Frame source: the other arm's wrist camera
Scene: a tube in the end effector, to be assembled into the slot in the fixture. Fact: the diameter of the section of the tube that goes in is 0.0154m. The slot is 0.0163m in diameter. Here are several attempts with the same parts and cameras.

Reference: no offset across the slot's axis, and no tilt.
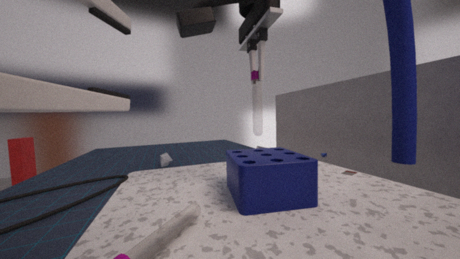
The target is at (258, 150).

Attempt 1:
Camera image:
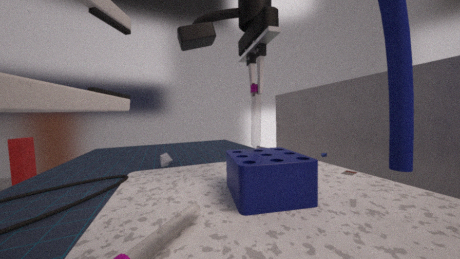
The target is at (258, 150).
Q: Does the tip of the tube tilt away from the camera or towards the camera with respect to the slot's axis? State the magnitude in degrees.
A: towards, 3.4°
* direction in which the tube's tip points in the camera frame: [-0.01, 1.00, 0.01]
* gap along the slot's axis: 4.7 mm

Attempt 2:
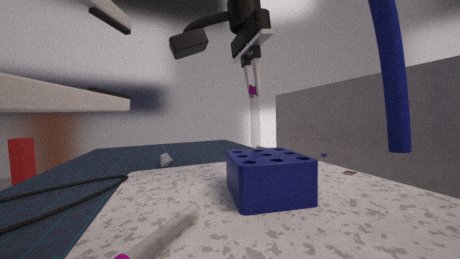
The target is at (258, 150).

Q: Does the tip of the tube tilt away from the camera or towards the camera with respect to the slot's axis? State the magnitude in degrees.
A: away, 0.9°
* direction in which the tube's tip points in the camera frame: [0.03, 1.00, 0.07]
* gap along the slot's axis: 2.1 mm

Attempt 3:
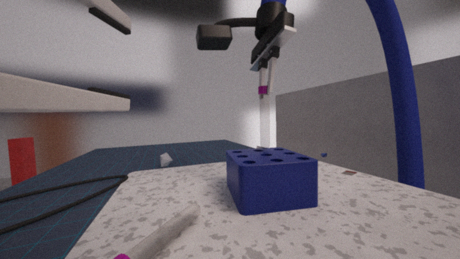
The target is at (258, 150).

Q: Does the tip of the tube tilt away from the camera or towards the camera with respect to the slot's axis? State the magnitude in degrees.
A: 0.0°
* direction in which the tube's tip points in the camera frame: [0.03, 1.00, 0.06]
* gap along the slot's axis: 1.9 mm

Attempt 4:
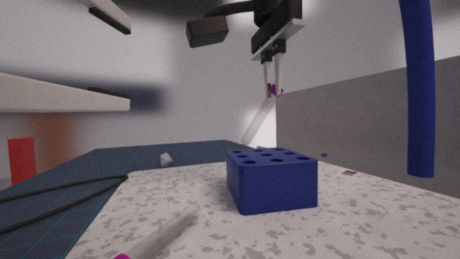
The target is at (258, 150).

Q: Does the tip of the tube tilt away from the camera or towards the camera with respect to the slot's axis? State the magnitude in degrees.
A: away, 5.1°
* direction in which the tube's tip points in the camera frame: [-0.49, 0.85, 0.19]
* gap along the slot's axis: 11.5 mm

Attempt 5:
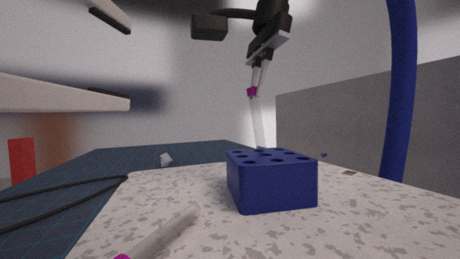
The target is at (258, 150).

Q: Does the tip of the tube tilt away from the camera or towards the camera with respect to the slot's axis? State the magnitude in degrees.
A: towards, 1.5°
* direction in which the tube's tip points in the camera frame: [0.15, 0.99, 0.01]
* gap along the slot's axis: 0.3 mm
